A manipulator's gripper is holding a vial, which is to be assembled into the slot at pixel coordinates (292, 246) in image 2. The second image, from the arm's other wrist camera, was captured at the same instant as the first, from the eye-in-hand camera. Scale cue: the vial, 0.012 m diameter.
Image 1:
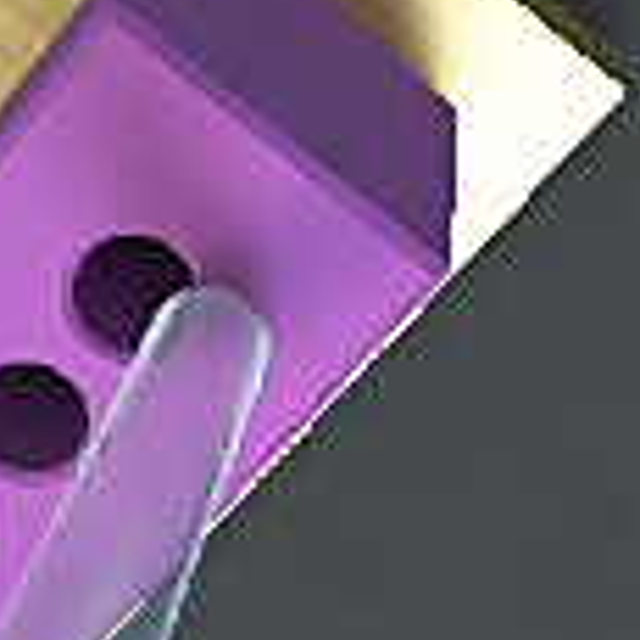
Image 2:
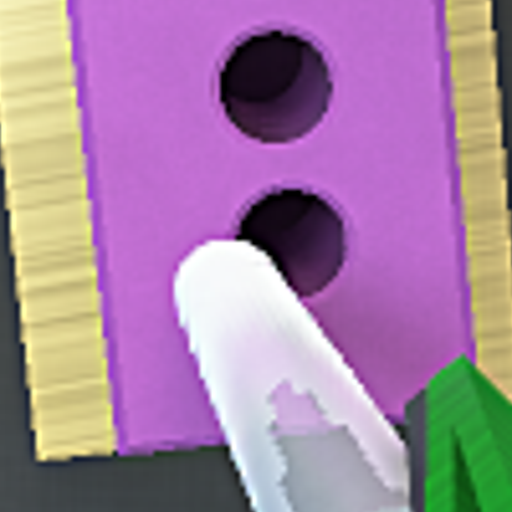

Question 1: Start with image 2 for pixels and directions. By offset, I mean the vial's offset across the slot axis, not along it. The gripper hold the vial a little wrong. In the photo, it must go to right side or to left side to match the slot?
Right side
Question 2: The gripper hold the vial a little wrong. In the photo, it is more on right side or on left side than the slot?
Left side
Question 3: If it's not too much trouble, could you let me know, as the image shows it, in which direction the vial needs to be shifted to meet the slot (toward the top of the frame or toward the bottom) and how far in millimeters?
Toward the top of the frame, 4.2 mm
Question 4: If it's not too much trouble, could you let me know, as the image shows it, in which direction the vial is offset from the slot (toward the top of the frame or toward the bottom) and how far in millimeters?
Toward the bottom of the frame, 4.2 mm
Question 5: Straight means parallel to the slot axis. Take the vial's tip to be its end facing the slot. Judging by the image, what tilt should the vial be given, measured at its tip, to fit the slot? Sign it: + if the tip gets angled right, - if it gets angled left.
4°
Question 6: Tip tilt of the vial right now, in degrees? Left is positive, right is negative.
+4°
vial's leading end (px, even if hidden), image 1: [211, 341]
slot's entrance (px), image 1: [132, 298]
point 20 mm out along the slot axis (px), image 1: [104, 378]
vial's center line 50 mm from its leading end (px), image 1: [114, 563]
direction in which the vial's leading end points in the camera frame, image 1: [0.26, -0.39, 0.88]
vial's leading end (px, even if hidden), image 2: [226, 291]
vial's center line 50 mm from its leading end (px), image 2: [281, 391]
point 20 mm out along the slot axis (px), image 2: [304, 277]
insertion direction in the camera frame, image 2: [-0.10, -0.12, 0.99]
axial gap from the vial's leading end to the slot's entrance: 4.8 mm
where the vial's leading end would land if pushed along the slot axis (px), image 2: [225, 283]
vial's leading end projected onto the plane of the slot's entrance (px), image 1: [215, 322]
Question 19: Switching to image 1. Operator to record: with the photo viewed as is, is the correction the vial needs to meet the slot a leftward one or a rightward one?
Leftward
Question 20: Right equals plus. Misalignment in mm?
8.7 mm
